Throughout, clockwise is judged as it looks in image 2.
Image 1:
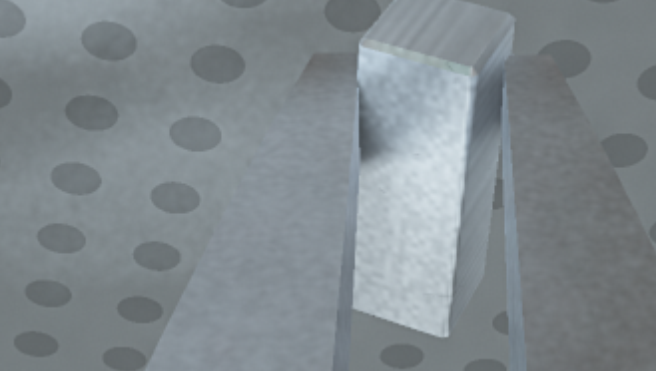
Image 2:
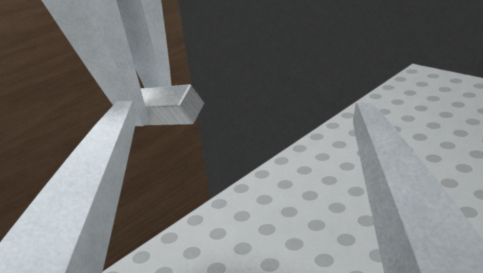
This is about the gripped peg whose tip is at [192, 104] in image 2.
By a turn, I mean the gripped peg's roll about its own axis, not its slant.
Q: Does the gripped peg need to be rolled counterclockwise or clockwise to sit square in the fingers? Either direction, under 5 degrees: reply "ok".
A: Clockwise
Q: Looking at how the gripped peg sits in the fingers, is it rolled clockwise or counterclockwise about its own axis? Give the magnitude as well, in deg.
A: 21 degrees counterclockwise
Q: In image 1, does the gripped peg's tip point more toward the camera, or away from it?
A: Away
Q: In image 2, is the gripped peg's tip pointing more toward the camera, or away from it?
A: Toward
